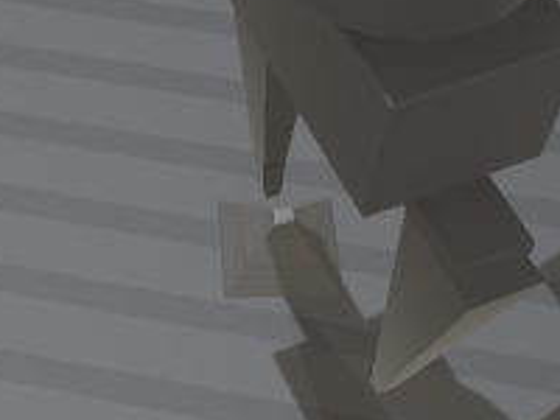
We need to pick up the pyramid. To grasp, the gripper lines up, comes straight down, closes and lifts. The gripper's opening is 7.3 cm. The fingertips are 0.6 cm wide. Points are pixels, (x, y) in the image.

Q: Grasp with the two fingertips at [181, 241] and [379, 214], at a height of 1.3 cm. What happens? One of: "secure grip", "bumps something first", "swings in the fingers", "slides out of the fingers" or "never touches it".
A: slides out of the fingers
